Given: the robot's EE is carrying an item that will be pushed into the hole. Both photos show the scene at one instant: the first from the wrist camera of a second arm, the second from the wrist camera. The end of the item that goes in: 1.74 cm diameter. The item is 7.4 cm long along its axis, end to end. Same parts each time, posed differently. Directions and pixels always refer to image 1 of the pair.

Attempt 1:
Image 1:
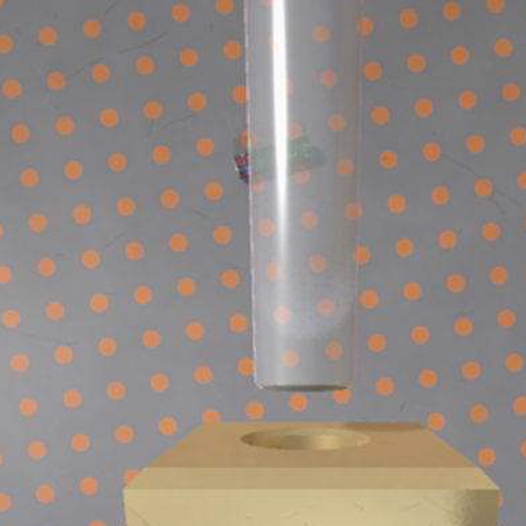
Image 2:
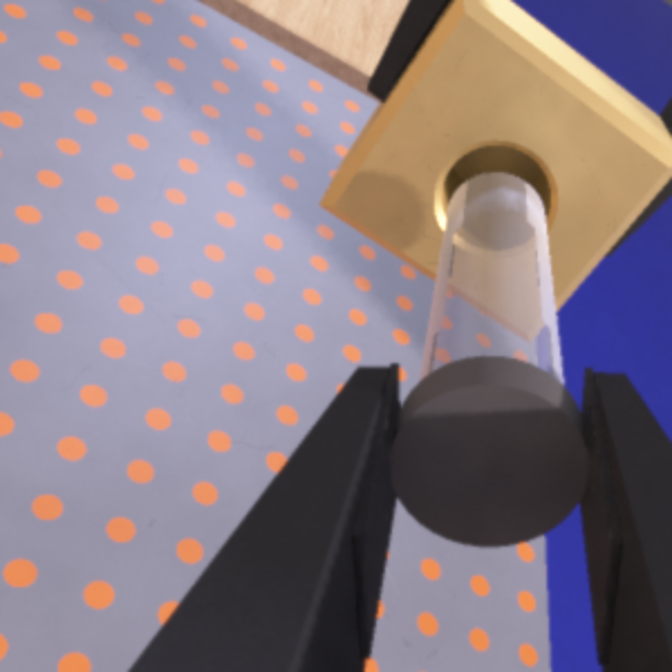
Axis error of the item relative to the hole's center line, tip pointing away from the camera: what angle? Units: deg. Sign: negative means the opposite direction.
0.0
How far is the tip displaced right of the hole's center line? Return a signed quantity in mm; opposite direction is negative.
0.0
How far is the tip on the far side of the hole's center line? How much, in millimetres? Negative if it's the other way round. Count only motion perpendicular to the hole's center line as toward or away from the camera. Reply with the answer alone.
0.0
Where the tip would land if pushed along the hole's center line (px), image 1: [305, 437]
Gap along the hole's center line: 8.8 mm

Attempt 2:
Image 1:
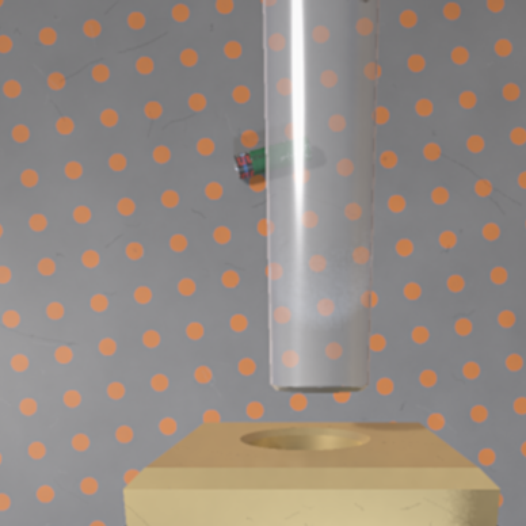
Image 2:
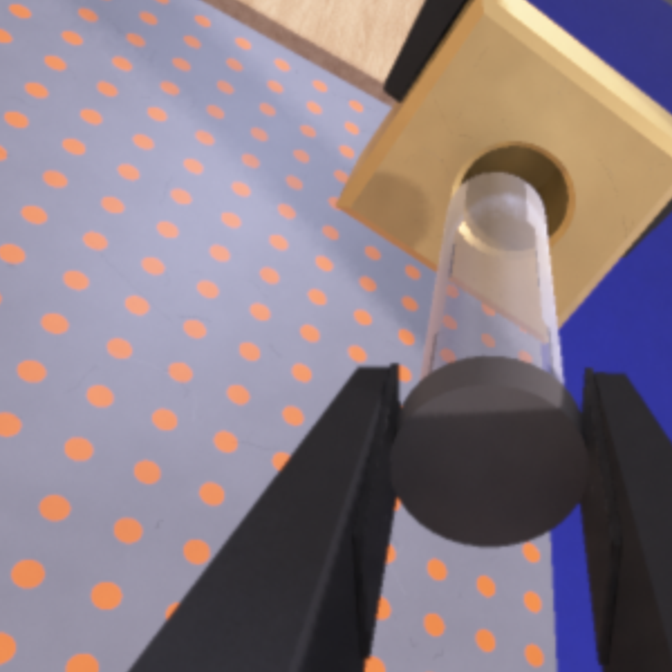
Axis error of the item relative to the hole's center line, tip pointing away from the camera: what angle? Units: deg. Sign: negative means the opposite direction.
0.0
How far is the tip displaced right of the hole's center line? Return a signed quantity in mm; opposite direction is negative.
+2.6
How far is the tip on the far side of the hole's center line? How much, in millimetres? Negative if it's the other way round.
+1.9
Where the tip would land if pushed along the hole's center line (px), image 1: [319, 435]
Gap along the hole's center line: 8.4 mm

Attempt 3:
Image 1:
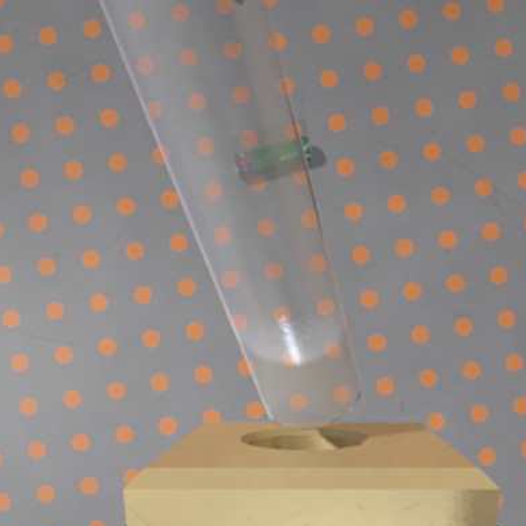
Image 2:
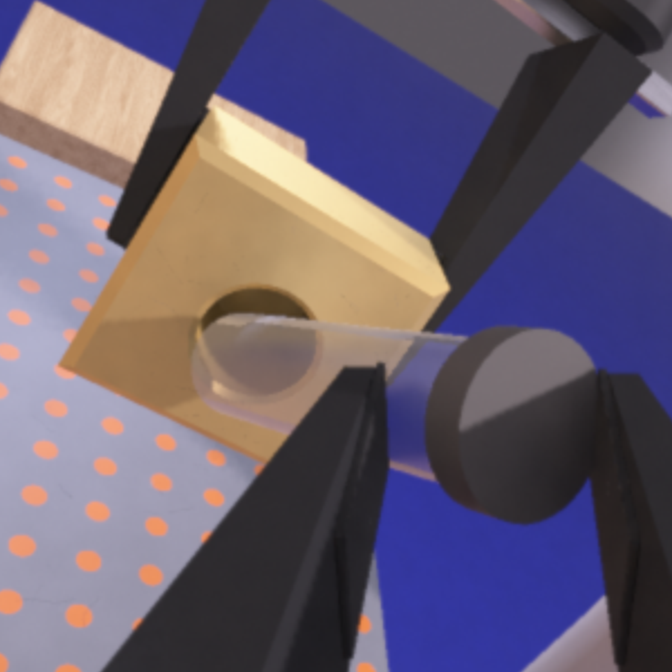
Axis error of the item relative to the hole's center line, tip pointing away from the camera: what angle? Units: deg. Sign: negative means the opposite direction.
+29.5
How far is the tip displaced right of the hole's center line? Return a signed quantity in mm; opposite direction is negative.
+1.8
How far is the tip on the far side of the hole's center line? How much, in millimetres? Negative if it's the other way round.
+2.0
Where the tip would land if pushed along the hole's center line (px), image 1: [315, 435]
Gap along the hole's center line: 6.2 mm

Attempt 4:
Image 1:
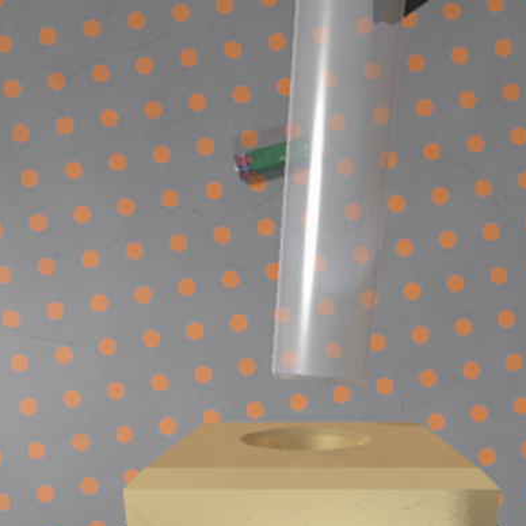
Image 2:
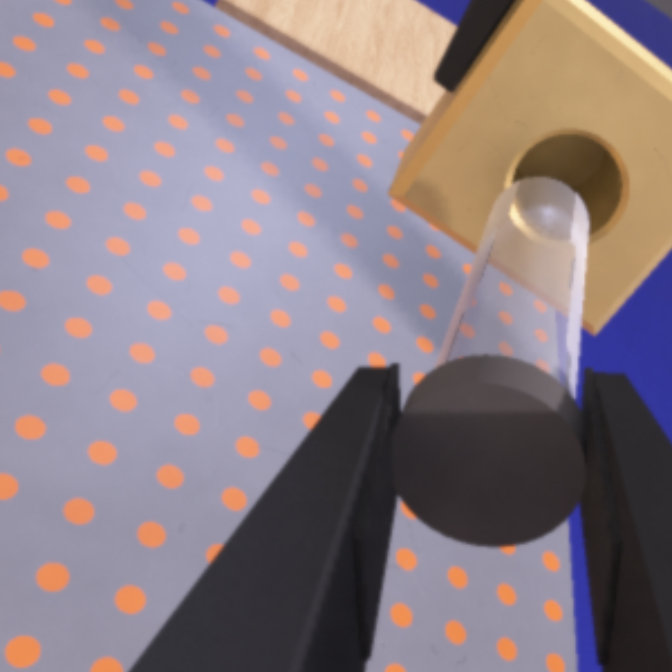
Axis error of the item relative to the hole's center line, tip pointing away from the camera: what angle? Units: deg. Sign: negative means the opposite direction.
-3.9
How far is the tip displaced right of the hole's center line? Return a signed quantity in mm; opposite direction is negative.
+2.6
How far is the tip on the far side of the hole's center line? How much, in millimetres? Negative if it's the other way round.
+5.4
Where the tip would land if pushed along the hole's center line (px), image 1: [319, 432]
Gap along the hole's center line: 9.3 mm

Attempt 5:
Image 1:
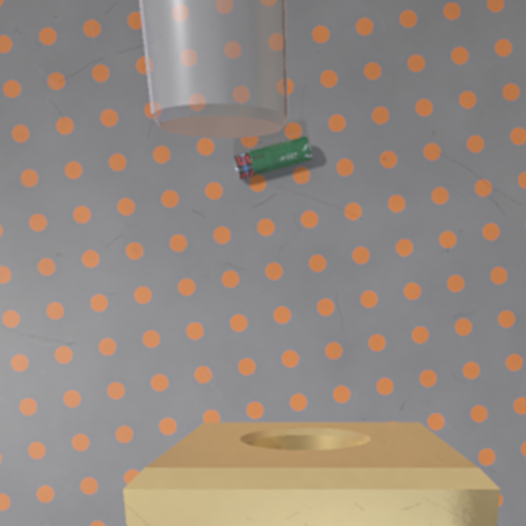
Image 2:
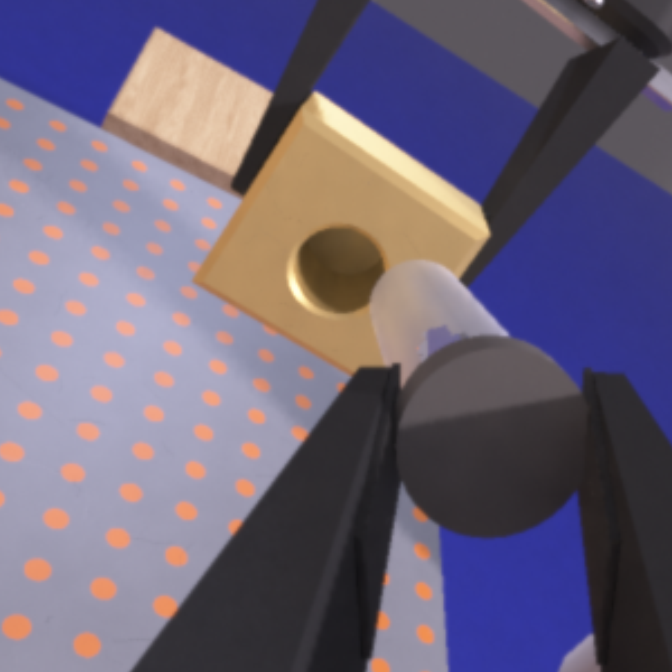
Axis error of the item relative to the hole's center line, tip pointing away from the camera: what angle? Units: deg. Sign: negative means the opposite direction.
+9.3
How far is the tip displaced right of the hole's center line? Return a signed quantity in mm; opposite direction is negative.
-11.6
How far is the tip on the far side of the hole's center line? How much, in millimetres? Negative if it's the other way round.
-14.4
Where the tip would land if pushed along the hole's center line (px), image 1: [234, 454]
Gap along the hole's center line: 43.3 mm
